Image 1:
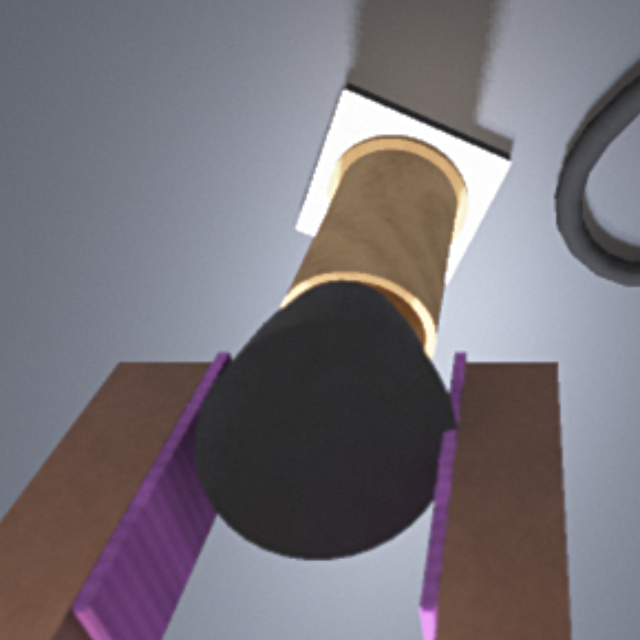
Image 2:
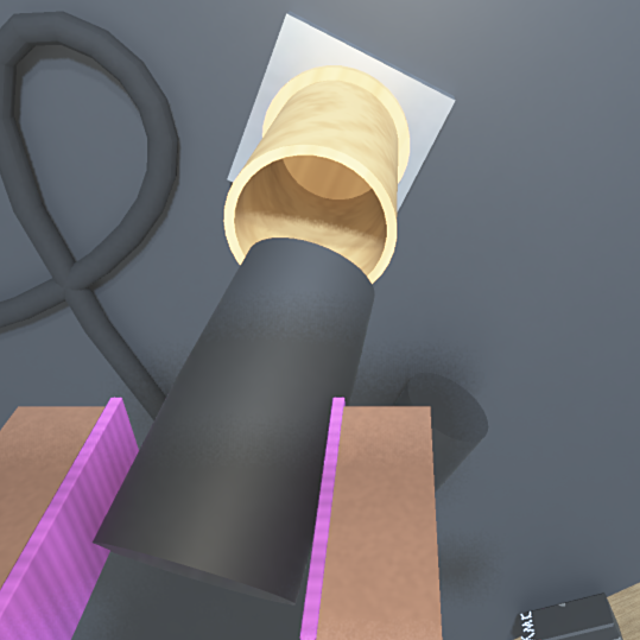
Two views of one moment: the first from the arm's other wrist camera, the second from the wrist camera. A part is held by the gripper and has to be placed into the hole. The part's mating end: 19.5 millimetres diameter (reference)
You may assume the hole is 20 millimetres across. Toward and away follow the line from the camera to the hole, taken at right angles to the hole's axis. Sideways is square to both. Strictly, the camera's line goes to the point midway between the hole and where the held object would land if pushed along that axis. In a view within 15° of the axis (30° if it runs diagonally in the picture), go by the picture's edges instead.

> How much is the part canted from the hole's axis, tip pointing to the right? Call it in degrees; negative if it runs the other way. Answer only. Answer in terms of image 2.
5
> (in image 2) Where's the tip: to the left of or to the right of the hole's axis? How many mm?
Right, 1.7 mm
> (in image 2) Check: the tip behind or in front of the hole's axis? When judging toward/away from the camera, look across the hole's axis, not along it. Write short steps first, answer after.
Image 2: tip at (310, 279), hole at (310, 229)
Image 1: tip at (340, 341), hole at (357, 334)
Let g be the gap along the axis, d the offset away from image 2's camera, and s the offset to the right in image 2
s ≈ 1.7 mm
In image 2 it looks 6.0 mm out along the axis: 0.43 g + 0.9 d - 0.02 s = 6.0
In image 1 it looks 1.5 mm out along the axis: 0.69 g - 0.72 d + 0.03 s = 1.5
Solving: g = 6.1 mm, d = 3.8 mm
Answer: Behind
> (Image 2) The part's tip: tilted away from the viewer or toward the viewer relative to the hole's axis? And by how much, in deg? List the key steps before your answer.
If it were straight, the part would be seen about 30° from end-on
It's seen about 61° from end-on
Its back end leans 61 - 30 = 31° away from the viewer, so its tip points toward the viewer
Answer: Toward, 31°
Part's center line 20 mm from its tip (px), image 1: (336, 385)
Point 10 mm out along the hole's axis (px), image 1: (342, 385)
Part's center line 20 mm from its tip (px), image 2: (253, 425)
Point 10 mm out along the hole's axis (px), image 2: (300, 264)
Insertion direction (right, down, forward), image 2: [0.00, -0.53, 0.85]
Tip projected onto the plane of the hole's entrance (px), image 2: (316, 257)
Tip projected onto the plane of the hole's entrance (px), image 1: (350, 312)
